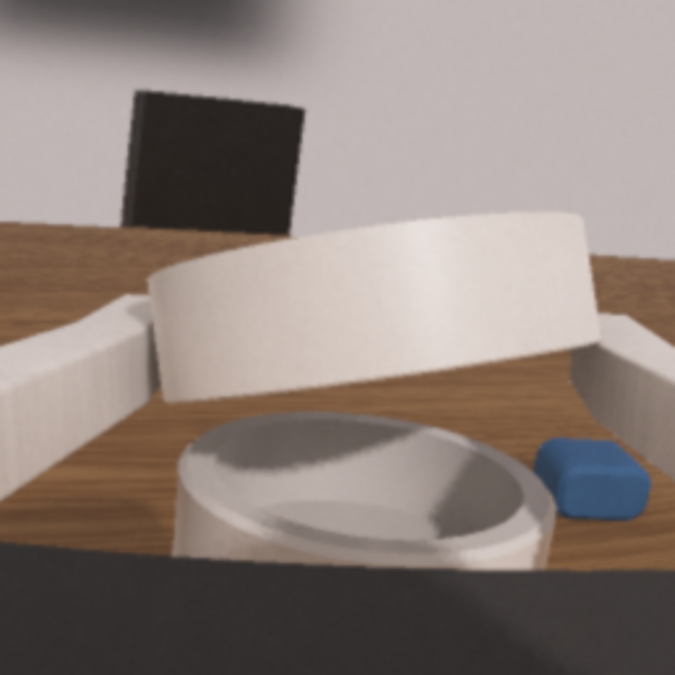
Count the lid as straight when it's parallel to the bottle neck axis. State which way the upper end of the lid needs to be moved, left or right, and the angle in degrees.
Right, 16 degrees
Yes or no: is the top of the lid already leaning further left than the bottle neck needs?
yes
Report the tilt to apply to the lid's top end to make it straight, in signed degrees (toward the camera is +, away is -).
+14°
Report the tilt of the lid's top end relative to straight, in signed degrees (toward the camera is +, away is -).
-14°
